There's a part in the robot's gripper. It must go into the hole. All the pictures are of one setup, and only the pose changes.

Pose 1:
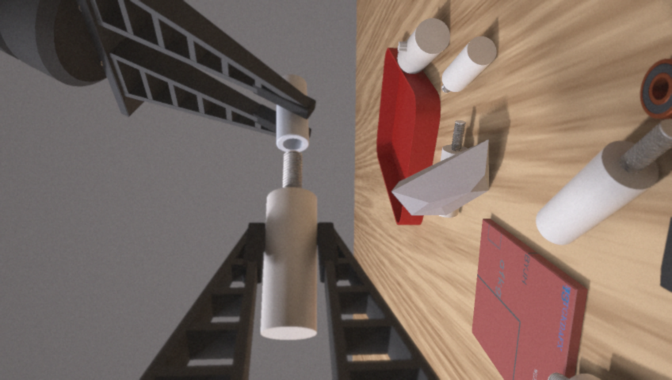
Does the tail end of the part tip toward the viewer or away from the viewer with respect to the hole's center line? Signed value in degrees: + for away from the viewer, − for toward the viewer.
-1

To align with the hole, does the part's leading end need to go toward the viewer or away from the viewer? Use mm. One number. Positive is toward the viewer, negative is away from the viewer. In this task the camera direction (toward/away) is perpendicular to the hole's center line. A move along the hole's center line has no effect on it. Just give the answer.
-4.4

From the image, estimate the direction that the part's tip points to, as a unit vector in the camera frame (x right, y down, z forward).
[-0.02, -0.87, 0.49]

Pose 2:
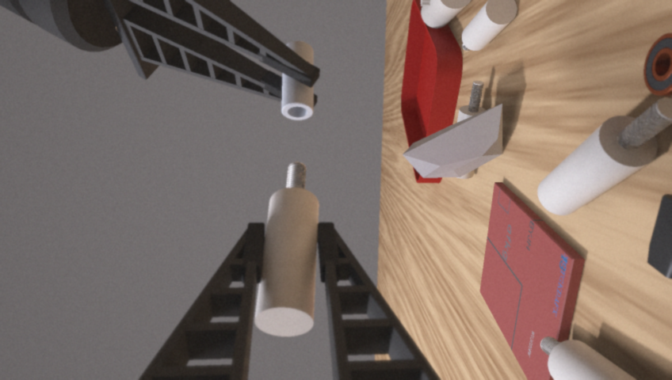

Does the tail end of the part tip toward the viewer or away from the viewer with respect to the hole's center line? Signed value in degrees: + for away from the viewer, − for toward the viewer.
-21

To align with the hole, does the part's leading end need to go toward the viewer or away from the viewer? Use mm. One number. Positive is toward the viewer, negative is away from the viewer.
4.6

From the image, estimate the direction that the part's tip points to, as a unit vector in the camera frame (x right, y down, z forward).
[0.00, -0.72, 0.70]

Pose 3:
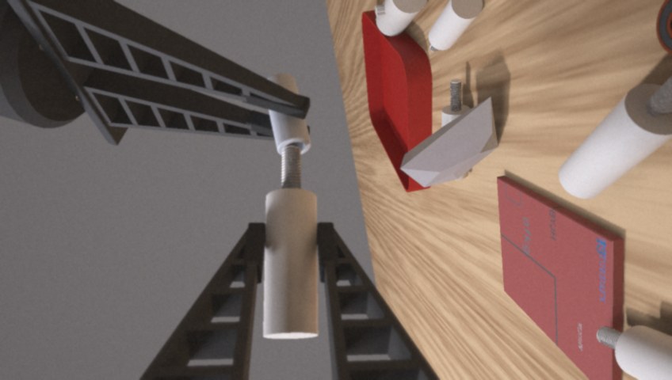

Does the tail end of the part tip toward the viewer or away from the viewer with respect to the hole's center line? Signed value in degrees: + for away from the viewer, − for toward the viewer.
3

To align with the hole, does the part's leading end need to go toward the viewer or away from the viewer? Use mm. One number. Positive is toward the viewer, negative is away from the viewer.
-0.5

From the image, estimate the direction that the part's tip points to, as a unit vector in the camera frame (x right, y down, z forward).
[-0.03, -0.92, 0.38]

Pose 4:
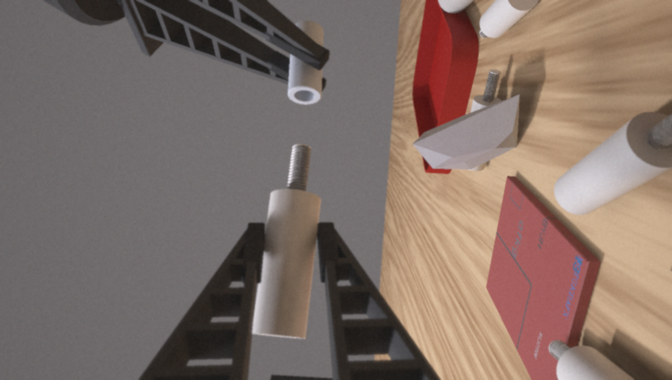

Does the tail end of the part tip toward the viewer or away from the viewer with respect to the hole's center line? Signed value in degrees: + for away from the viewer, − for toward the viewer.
3

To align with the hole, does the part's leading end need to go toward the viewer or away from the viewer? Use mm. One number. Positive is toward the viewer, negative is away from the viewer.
0.4

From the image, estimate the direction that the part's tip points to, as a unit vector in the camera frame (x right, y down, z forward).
[0.09, -0.94, 0.32]
